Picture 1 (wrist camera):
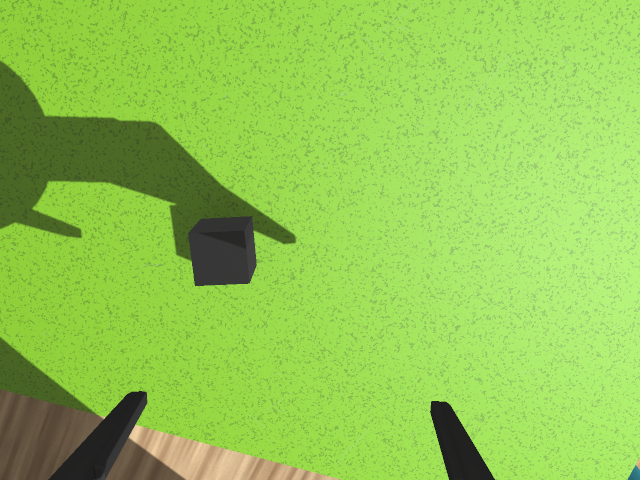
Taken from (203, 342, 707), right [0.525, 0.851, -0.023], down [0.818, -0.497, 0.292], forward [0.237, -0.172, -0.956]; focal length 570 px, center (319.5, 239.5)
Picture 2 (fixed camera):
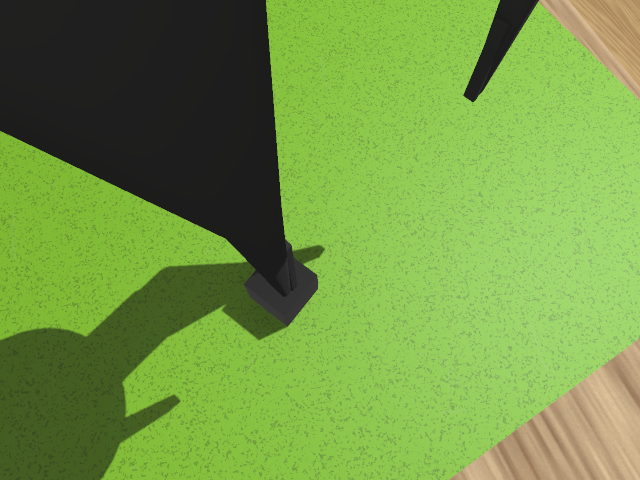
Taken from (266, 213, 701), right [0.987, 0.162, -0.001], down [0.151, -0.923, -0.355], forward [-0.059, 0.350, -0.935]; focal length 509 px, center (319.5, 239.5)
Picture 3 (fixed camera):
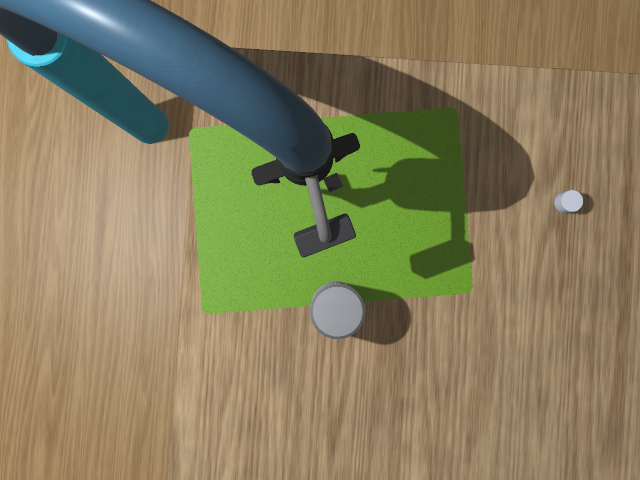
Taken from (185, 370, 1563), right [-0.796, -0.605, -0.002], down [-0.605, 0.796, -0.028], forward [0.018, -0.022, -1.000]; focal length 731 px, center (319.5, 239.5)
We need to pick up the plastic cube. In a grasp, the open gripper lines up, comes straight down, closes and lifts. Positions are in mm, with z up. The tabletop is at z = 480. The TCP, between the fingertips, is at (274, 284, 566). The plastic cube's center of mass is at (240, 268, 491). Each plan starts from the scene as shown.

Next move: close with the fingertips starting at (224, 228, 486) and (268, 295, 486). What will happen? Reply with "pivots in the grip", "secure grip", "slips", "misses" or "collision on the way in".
secure grip

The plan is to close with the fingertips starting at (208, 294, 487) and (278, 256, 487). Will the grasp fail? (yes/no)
no

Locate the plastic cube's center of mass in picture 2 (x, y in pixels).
(282, 286)
